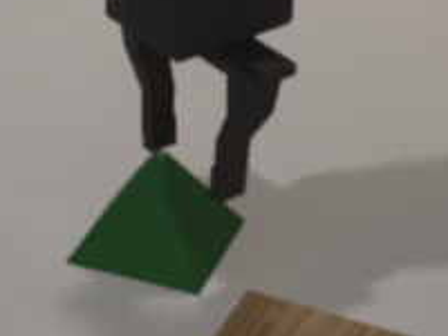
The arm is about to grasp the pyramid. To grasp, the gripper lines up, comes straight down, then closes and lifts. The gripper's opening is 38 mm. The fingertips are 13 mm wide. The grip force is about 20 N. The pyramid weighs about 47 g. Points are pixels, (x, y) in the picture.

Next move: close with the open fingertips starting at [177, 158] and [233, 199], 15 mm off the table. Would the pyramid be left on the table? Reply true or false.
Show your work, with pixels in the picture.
Way in: clear.
The fingers overlap it by 2 mm from their tips.
They only catch its edge, so the first finger pushes it aside.
Answer: true
